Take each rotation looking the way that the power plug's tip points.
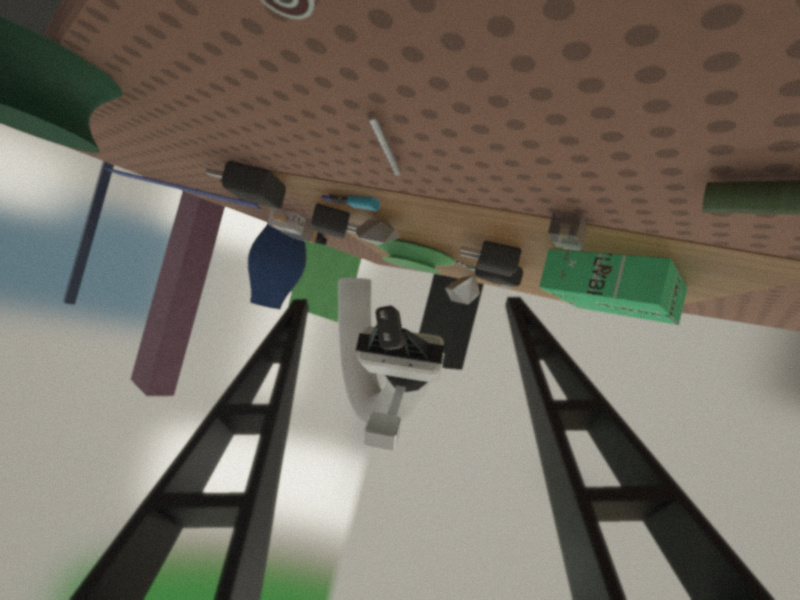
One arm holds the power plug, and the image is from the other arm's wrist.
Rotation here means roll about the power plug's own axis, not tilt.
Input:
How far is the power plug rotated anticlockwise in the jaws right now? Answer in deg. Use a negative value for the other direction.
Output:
-17.7
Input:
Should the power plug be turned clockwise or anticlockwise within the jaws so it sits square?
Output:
anticlockwise
